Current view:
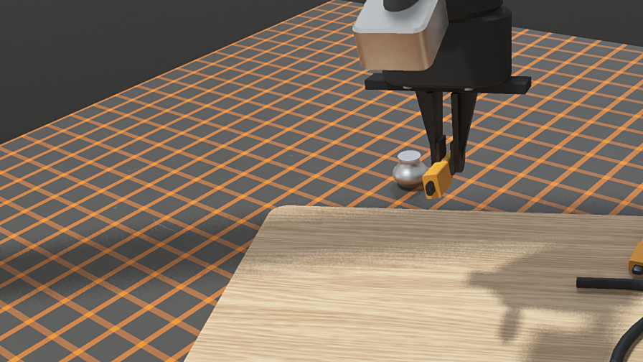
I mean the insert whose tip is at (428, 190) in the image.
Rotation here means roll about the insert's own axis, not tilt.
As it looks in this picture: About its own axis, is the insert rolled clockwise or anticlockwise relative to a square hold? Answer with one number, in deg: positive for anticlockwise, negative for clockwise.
11
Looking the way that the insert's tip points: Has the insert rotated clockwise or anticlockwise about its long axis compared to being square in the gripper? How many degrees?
Clockwise, 11°
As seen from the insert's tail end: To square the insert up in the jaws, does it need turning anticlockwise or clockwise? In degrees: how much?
Anticlockwise, 11°
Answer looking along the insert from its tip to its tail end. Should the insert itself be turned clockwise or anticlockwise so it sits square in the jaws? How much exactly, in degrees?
Clockwise, 11°
